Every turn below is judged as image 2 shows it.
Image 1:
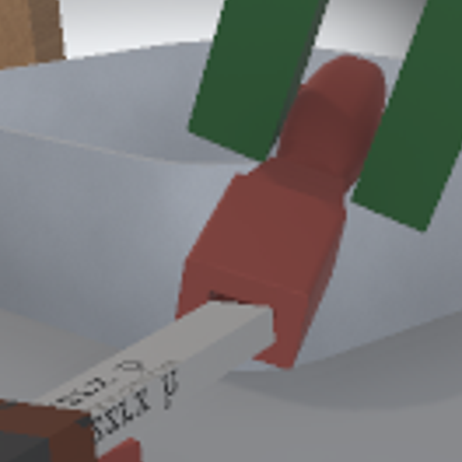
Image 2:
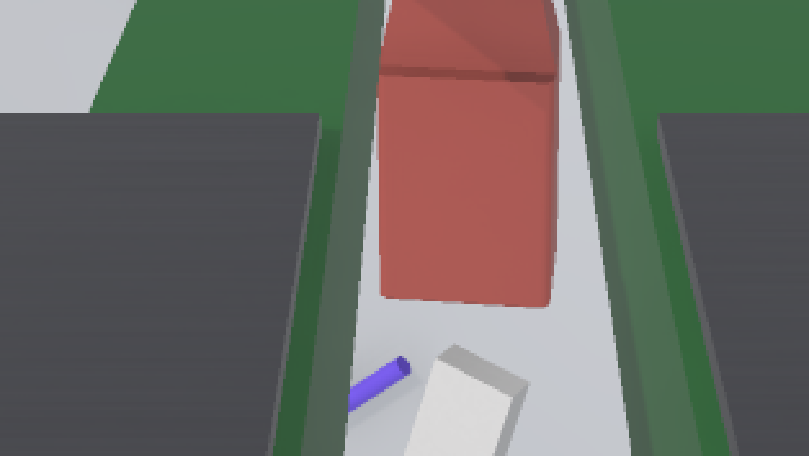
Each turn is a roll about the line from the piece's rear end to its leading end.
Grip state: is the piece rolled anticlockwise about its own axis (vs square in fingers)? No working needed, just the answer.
No
